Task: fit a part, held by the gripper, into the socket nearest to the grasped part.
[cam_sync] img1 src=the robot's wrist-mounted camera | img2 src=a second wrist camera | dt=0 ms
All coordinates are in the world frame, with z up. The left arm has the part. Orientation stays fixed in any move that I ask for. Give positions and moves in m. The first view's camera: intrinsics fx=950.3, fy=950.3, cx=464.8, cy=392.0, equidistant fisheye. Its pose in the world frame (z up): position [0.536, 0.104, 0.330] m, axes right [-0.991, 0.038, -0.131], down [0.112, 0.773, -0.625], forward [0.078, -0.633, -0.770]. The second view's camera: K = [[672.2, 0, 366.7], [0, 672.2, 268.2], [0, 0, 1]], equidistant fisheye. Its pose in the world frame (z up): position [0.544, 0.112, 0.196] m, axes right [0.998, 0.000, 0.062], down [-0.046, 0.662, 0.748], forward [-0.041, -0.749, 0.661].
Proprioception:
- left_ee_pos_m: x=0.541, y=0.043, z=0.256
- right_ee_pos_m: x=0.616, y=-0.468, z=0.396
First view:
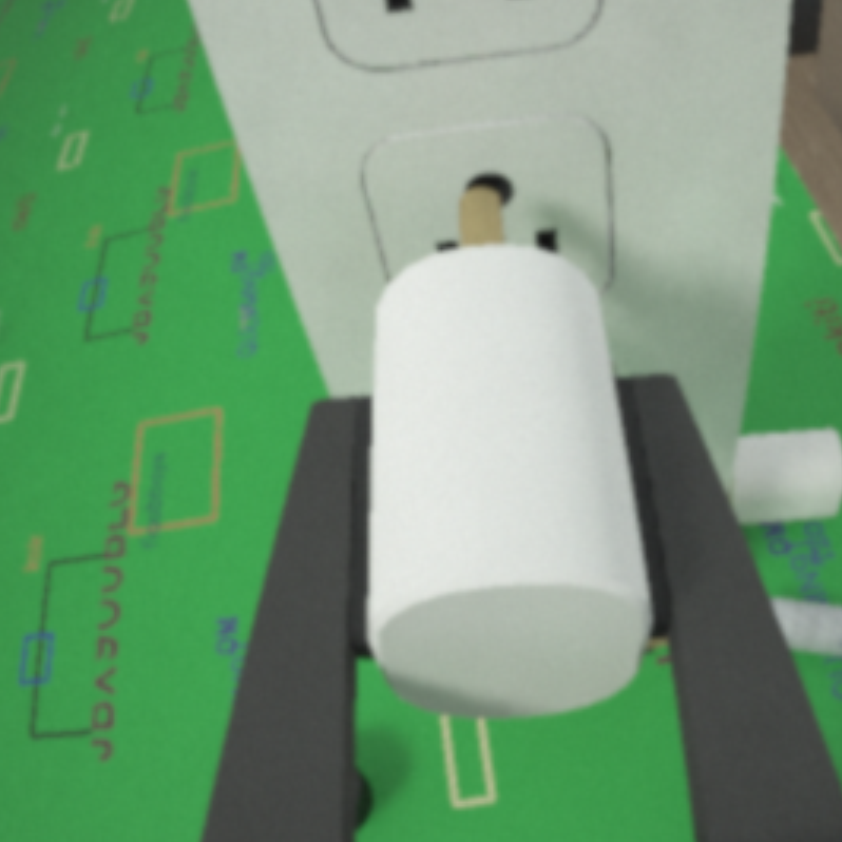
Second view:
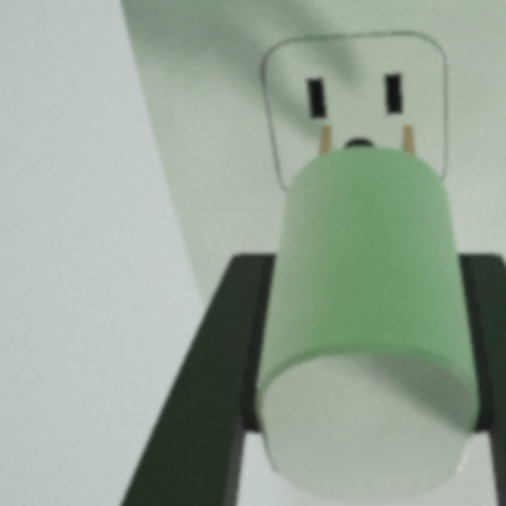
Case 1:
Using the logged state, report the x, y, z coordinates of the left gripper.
x=0.541, y=0.043, z=0.256
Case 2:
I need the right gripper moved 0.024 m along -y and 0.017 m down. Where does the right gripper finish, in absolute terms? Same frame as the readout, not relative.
x=0.616, y=-0.492, z=0.379
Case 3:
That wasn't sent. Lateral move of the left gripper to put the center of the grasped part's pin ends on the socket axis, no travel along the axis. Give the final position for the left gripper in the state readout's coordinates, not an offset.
x=0.540, y=0.043, z=0.251
